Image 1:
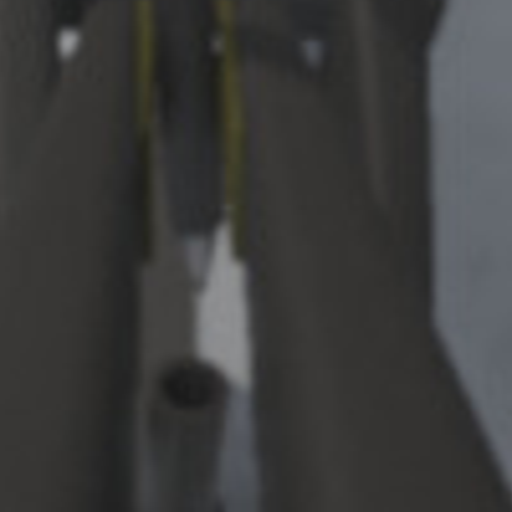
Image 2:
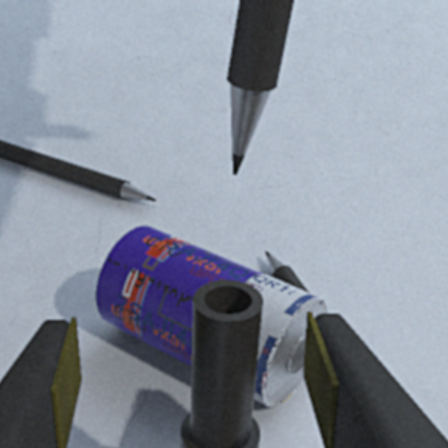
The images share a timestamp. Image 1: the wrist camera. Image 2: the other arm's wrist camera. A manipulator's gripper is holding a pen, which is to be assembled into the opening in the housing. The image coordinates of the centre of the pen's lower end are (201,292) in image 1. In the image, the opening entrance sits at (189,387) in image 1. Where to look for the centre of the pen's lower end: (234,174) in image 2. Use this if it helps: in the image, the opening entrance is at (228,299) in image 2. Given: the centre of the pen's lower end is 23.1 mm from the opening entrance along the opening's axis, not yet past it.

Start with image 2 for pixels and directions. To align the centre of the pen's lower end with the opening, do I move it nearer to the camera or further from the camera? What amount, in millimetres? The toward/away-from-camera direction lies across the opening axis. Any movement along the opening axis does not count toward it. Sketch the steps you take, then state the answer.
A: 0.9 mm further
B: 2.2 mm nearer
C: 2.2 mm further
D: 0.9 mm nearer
Image 2: leading end at (234,174), opening at (228,299)
Image 1: leading end at (201,292), opening at (189,387)
Let g be the gap along the axis, d the offset away from image 2's camera, and s the offset to the right in image 2
s ≈ -0.1 mm
In image 2 it looks 20.0 mm out along the axis: 0.81 g + 0.59 d = 20.0
In image 1 it looks 12.8 mm out along the axis: 0.63 g - 0.78 d - 0.04 s = 12.8
Solving: g = 23.1 mm, d = 2.2 mm
So: B
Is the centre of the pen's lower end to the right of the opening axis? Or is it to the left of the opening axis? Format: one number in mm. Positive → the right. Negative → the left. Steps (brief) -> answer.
Leading end at (234,174), opening at (228,299)
Gap along the axis ≈ 23.1 mm
Pushed straight in, it lands at (227,292)
Its miss has a component of 0.8 px to the left
Scale that way ≈ 5.65 px/mm
Offset = 0.8 / 5.65 = 0.1 mm
So: -0.1
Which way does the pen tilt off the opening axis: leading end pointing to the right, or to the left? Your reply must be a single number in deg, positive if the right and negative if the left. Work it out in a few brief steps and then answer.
Leading end at (234,174)
20 mm back along its center line: (258,45)
If it were straight, that would be at (242,46)
The difference has a component of 15.8 px to the right
At about 7.02 px/mm, that's 15.8 / 7.02 = 2.3 mm
Its rear end leans asin(2.3 / 20) = 7° that way, so its leading end points to the left
So: -7
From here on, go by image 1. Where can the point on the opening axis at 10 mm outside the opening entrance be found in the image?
(194,343)
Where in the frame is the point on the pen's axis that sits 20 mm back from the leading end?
(194,188)
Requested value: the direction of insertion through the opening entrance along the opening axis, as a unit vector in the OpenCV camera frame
[-0.02, 0.76, 0.65]
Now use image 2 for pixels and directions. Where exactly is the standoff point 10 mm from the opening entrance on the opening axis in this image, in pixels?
(231,251)
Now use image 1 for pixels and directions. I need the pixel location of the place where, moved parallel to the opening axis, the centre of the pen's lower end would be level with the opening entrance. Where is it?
(190,399)
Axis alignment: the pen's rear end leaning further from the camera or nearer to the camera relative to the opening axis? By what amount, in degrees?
Nearer, 3°
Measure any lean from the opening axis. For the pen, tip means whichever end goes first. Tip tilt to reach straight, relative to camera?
3° toward the camera.
